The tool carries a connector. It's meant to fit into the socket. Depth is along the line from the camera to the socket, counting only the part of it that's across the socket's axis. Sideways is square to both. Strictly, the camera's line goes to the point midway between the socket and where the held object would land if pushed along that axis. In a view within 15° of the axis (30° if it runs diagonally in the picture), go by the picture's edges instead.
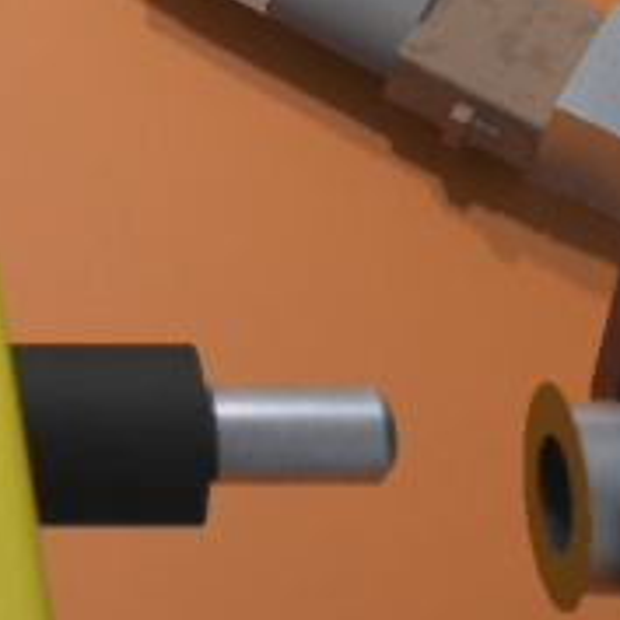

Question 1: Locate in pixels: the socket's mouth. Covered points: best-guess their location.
(555, 494)

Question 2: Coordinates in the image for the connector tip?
(388, 433)

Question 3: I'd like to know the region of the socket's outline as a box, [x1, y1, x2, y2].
[537, 433, 573, 556]

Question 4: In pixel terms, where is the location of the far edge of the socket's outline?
(538, 492)

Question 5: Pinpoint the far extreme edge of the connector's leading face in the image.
(379, 434)

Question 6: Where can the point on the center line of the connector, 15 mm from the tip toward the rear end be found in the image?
(126, 433)

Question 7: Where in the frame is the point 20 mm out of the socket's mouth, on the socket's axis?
(191, 475)

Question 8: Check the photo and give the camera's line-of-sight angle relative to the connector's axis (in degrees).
76 deg

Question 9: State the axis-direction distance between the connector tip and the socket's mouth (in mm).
8.6 mm

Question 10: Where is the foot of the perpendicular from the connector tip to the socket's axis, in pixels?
(398, 486)

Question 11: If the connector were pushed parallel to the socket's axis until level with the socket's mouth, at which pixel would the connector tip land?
(540, 441)

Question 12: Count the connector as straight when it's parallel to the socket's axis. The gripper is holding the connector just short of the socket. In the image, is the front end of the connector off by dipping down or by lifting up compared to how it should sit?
up

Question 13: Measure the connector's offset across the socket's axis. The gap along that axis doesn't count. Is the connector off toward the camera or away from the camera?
away from the camera

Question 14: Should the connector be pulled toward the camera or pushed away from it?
pulled
